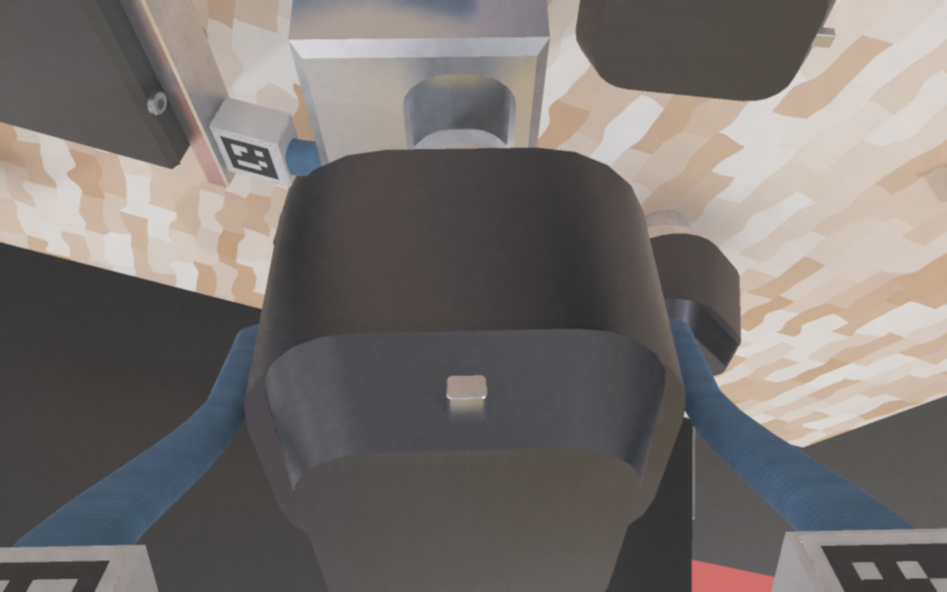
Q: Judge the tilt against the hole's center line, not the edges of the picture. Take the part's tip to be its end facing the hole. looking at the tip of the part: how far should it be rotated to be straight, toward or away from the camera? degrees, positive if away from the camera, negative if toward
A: -13.1°

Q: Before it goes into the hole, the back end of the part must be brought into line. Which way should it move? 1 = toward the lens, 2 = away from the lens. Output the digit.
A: 2
